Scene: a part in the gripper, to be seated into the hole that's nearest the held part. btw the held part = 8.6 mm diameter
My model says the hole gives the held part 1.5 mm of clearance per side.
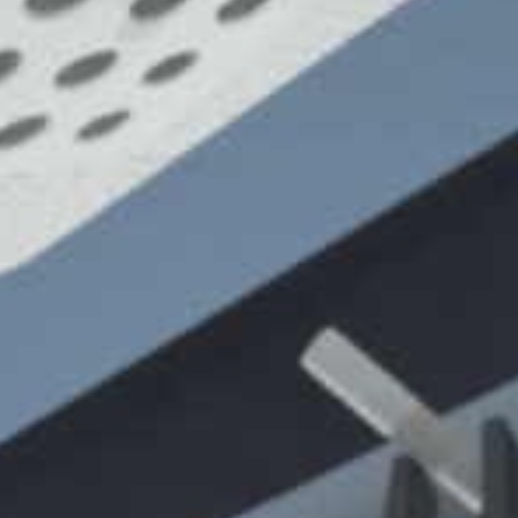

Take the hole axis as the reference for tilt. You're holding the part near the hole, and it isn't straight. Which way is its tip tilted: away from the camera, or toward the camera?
away
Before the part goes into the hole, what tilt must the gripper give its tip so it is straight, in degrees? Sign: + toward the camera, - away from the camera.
+6°
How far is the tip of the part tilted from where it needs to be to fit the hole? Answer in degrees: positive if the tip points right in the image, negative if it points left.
-22°
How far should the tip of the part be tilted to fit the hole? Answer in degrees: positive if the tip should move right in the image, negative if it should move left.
+22°
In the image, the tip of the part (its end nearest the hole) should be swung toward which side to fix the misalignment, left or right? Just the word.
right
